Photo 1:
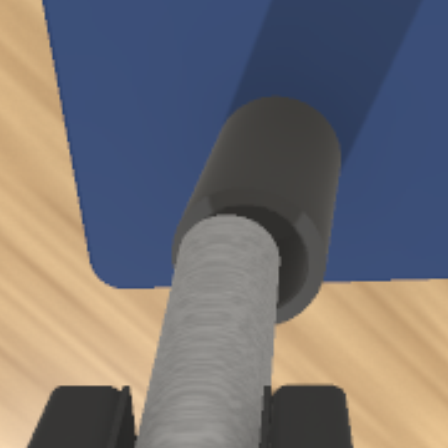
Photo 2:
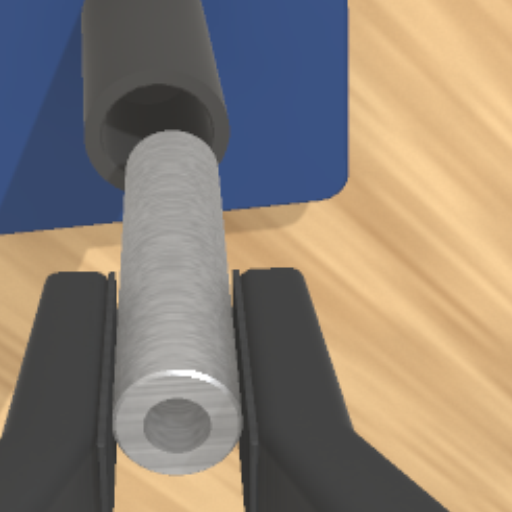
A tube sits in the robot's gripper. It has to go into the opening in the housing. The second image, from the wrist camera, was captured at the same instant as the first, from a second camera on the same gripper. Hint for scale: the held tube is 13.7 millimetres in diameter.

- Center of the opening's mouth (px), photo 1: (248, 260)
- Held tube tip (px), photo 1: (229, 259)
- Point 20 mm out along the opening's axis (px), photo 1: (229, 327)
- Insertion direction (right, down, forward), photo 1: [0.06, -0.47, 0.88]
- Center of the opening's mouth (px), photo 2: (157, 135)
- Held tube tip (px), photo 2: (172, 172)
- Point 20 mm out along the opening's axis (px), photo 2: (166, 206)
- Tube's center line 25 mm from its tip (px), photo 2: (173, 258)
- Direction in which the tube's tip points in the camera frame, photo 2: [0.01, -0.45, 0.89]
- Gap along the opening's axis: 6.3 mm
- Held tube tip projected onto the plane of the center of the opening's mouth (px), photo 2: (169, 151)
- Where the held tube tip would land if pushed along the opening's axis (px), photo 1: (235, 240)
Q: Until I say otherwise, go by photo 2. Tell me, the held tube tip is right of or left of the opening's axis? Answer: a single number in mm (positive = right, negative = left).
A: 1.5
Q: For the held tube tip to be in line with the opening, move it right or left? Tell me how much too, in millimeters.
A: 1.5 mm left
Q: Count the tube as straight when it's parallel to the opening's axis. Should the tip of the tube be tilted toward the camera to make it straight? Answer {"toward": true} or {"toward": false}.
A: {"toward": true}
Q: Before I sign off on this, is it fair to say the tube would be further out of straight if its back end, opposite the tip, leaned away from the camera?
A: No
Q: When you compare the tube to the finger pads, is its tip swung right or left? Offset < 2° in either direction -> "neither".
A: neither
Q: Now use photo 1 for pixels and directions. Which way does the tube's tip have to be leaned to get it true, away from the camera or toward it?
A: Away
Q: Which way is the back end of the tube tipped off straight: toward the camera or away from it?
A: The back end is tipped away from the camera.
